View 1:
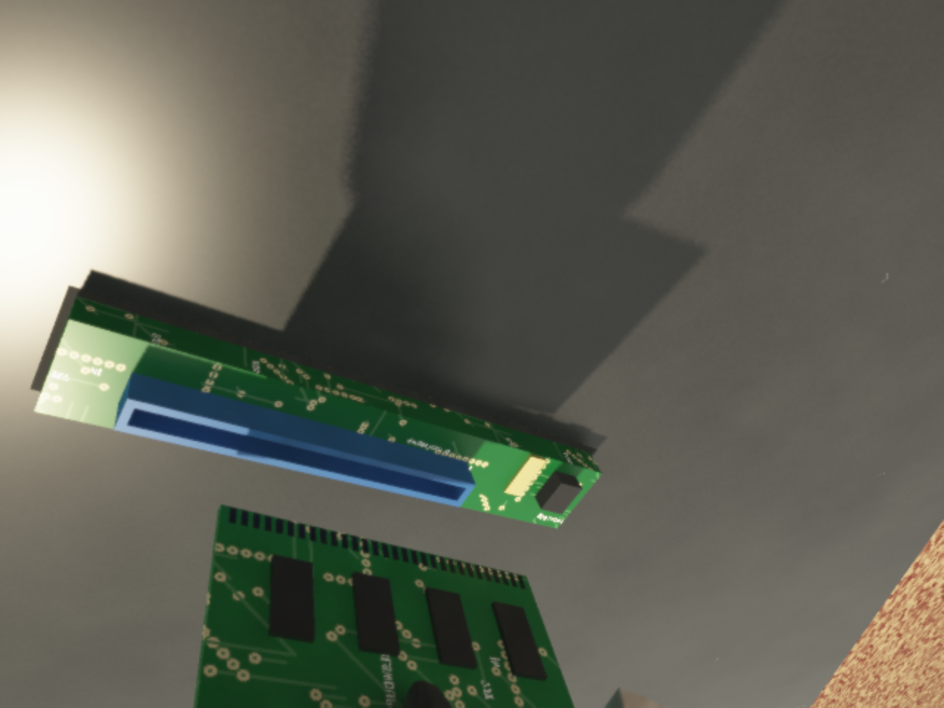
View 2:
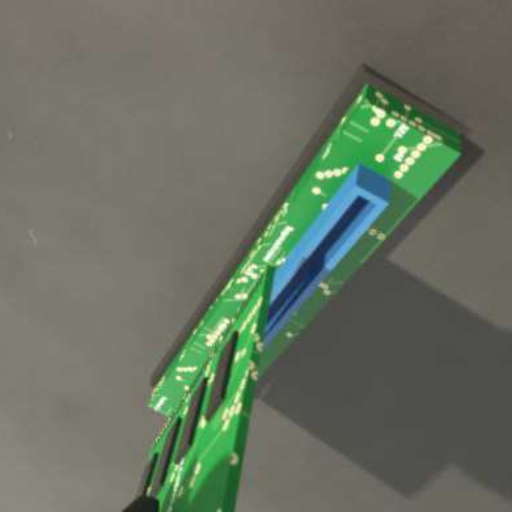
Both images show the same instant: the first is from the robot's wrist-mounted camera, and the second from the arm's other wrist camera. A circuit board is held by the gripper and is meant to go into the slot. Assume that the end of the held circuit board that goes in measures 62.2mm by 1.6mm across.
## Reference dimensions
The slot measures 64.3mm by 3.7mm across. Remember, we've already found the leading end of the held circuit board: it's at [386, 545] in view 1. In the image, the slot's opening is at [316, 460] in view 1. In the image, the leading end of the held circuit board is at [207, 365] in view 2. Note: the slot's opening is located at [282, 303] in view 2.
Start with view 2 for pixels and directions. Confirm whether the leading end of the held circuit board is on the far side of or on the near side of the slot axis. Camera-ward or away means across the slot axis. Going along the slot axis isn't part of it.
far side
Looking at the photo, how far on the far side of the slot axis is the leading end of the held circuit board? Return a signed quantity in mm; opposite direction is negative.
14
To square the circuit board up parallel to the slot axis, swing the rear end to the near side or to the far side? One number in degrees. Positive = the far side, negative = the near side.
5
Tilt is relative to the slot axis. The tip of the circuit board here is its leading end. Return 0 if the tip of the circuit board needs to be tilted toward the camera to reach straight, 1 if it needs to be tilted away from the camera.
0
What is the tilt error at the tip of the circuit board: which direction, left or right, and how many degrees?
Left, 4°
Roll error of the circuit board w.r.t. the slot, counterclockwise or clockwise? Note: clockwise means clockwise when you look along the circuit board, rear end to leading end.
counterclockwise
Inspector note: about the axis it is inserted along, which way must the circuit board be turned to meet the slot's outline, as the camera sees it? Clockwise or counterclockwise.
clockwise
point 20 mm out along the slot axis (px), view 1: [330, 545]
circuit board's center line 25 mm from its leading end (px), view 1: [404, 662]
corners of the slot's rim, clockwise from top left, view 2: [358, 194], [376, 204], [227, 382], [213, 375]
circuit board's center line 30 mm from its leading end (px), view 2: [172, 498]
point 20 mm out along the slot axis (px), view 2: [262, 381]
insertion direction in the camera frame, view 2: [0.26, -0.58, 0.77]
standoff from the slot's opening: 10 mm
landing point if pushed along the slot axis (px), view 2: [219, 328]
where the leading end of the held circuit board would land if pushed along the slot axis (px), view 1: [376, 505]
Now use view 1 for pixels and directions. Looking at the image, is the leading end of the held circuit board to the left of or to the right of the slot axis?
right
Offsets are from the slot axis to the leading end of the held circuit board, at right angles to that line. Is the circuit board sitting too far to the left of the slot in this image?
No
